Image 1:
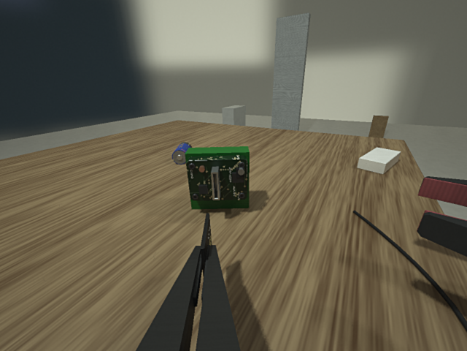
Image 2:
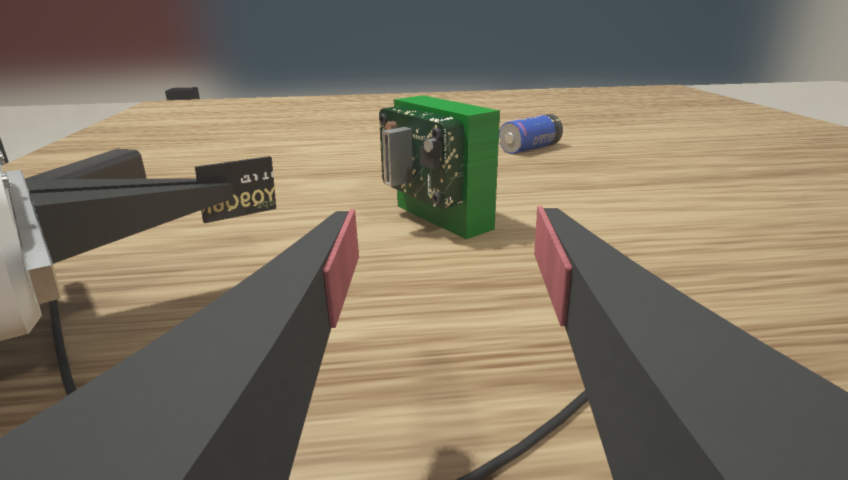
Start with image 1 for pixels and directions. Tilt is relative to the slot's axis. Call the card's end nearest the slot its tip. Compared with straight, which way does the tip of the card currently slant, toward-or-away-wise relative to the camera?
Away from the camera
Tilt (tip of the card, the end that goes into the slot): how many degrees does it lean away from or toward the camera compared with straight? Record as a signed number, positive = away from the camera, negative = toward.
3°
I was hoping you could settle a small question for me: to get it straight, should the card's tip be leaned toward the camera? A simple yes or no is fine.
Yes
